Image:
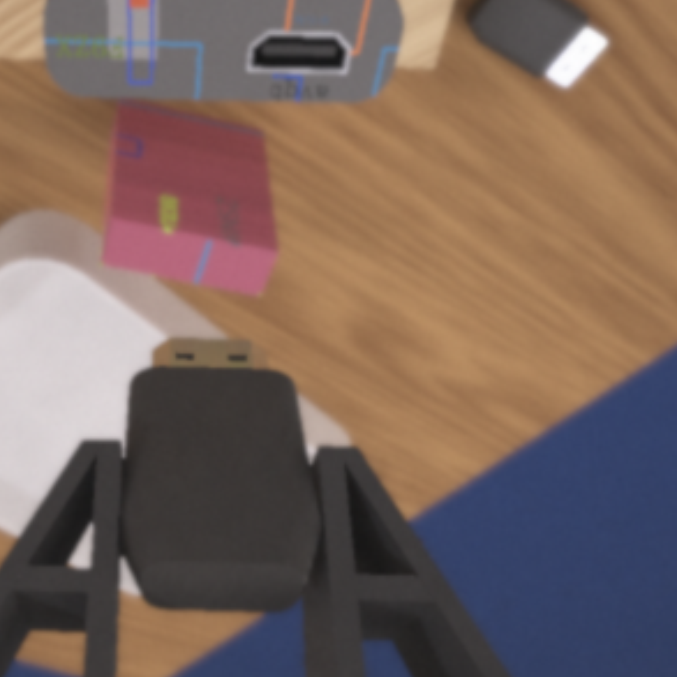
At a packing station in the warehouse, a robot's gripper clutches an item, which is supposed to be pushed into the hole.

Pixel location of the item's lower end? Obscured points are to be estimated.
(208, 352)
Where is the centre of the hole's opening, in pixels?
(299, 52)
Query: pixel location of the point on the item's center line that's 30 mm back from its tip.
(218, 528)
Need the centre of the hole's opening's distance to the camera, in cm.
14.6 cm
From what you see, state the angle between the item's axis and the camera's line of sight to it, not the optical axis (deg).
34.1 deg
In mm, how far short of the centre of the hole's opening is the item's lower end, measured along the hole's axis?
55.3 mm
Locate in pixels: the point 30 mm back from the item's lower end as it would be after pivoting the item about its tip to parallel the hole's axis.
(217, 559)
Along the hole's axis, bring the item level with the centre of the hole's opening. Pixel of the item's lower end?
(199, 117)
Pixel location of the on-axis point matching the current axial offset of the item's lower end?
(346, 284)
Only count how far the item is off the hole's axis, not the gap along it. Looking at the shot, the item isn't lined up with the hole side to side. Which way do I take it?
Right
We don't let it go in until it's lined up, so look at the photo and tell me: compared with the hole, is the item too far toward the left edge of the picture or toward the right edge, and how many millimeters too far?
Toward the left edge, 16.7 mm
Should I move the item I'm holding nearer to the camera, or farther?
I should move it nearer.
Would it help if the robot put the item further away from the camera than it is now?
No
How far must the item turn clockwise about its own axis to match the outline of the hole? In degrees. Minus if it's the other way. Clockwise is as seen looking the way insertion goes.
0.0
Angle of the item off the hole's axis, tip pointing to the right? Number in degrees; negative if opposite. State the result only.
-1.5
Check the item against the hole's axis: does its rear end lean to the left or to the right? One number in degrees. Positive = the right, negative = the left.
1.5
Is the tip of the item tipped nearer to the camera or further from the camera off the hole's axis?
further
